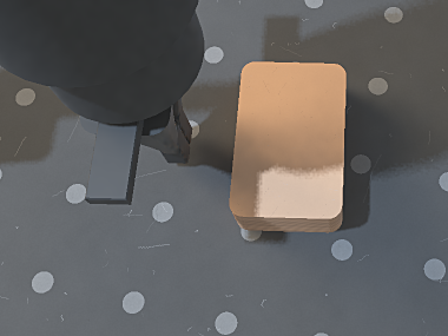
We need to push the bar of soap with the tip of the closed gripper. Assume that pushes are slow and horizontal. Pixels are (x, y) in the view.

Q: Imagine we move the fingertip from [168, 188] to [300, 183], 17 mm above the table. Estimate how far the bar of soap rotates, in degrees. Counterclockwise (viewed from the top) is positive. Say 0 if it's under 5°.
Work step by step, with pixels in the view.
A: In the view, it goes mostly right.
The center of mass is at [291, 146]. Projected to the push's height, it's at [290, 142].
The push's line passes below the center of mass.
Pushing right, below the center of mass, turns it counterclockwise.
Answer: 31
